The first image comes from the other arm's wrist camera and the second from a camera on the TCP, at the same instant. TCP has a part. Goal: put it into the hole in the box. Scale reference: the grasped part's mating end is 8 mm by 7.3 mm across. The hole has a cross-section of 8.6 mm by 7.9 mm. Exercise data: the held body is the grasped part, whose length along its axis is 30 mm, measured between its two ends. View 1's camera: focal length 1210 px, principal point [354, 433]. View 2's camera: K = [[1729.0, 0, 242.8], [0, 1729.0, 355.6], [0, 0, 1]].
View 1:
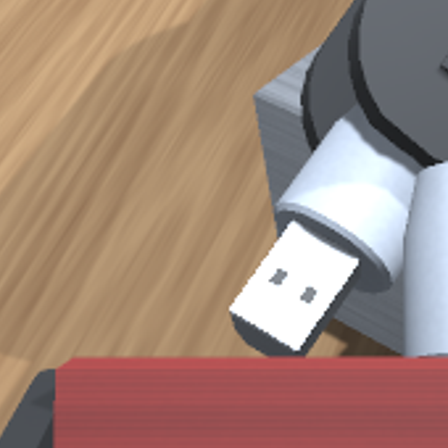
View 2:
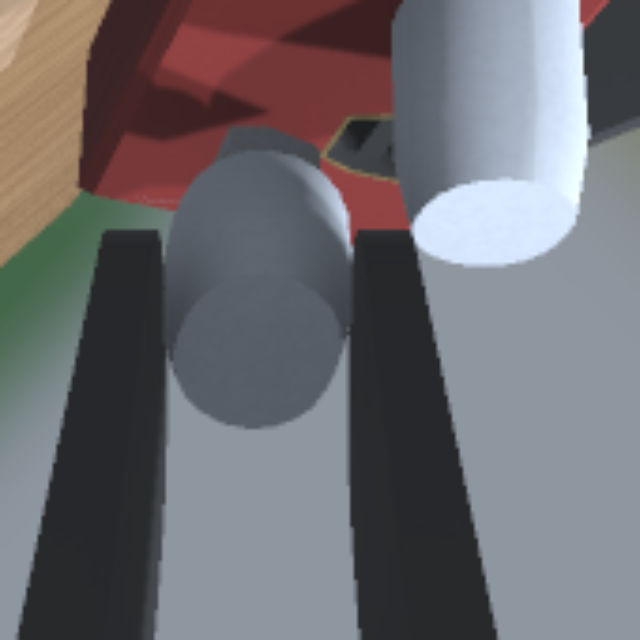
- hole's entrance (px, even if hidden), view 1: [271, 369]
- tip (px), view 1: [264, 344]
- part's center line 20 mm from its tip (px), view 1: [371, 193]
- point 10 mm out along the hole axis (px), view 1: [271, 262]
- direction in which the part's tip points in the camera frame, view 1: [-0.54, 0.81, -0.24]
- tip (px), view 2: [257, 171]
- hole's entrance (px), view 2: [381, 146]
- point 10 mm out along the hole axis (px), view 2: [382, 251]
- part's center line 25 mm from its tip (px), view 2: [257, 317]
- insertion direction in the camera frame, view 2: [0.03, -0.90, 0.43]
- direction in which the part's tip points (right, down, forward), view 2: [0.01, -0.50, 0.87]
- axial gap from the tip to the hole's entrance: 4 mm
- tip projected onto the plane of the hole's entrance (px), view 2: [258, 130]
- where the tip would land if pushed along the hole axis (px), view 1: [264, 383]

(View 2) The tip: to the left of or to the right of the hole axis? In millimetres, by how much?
left, 10 mm

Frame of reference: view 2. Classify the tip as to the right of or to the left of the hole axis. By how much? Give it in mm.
left, 10 mm

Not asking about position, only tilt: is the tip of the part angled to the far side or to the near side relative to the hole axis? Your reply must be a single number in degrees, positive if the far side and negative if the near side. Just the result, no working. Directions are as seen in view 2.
+34

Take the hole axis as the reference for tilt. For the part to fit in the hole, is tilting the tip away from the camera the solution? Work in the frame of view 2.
No

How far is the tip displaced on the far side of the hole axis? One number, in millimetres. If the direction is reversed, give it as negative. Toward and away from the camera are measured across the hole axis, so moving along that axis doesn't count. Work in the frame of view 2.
-2

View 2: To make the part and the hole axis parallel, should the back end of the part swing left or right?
left

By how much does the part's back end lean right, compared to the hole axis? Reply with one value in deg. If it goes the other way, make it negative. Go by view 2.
+2

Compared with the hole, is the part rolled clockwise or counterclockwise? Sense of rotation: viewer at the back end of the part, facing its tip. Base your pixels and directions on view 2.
clockwise

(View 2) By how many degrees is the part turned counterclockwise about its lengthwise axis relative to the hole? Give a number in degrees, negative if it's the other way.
-4
